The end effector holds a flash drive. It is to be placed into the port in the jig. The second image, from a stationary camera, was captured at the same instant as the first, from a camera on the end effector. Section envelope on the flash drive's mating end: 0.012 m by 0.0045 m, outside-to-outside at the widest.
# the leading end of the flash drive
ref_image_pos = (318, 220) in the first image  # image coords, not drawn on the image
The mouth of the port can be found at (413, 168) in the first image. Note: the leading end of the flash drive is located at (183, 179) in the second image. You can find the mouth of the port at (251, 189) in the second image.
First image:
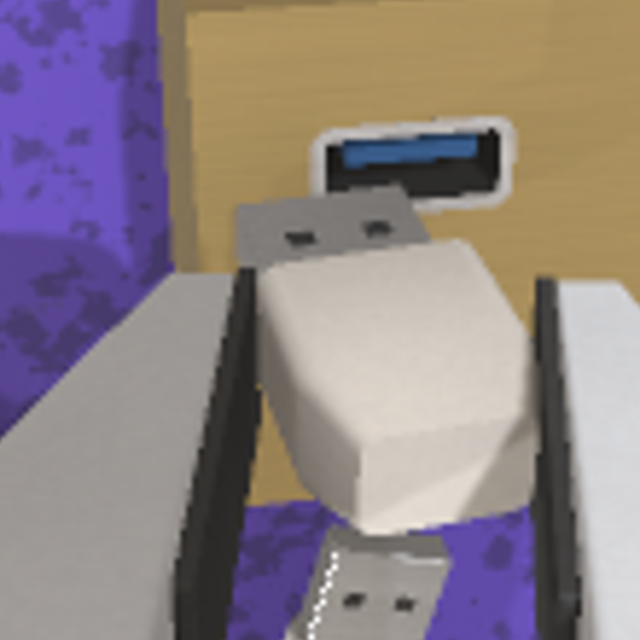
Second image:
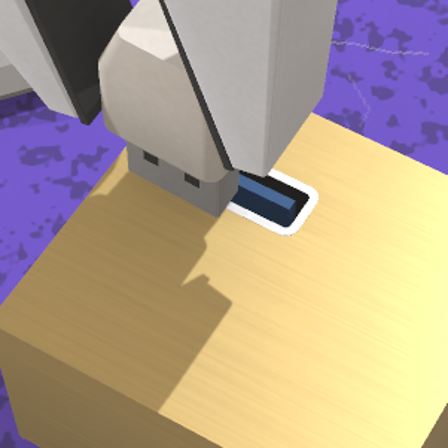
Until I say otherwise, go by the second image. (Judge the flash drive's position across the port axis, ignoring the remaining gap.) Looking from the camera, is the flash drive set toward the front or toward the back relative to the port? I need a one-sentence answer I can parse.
It is set toward the back.

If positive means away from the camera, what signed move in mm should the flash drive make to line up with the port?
-2 mm
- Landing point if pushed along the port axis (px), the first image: (316, 215)

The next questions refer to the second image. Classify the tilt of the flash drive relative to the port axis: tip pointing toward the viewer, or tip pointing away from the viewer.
Away

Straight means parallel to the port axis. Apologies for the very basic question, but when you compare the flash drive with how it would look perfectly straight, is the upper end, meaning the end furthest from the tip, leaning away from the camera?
No
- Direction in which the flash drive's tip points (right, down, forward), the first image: [-0.29, -0.56, 0.78]

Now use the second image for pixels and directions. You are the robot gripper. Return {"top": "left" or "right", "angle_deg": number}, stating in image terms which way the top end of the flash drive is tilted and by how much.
{"top": "right", "angle_deg": 2.3}

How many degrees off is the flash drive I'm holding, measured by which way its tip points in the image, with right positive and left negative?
-2.3°
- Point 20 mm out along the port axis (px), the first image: (483, 311)
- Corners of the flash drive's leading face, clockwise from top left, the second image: (149, 141), (239, 189), (218, 219), (127, 170)
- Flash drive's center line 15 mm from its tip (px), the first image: (377, 337)

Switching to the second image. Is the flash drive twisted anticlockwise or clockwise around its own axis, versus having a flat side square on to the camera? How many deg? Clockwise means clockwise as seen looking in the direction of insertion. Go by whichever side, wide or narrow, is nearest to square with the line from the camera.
33.8° clockwise

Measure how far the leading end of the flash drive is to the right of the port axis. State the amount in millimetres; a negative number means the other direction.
-8

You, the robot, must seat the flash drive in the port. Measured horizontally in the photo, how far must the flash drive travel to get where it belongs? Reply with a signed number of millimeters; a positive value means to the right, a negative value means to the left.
+8 mm
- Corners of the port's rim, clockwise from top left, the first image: (325, 142), (501, 128), (498, 193), (325, 208)
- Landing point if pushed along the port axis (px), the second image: (183, 183)
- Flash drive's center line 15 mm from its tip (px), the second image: (181, 109)
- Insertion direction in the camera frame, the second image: [-0.02, 0.63, 0.77]
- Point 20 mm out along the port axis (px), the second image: (245, 80)

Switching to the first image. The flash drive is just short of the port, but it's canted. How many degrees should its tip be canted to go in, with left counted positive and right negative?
-3.6°

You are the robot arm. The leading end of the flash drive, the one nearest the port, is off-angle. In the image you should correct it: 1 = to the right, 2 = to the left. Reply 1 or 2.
1

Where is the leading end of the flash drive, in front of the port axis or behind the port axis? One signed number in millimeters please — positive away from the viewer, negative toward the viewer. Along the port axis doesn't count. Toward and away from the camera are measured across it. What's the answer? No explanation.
0
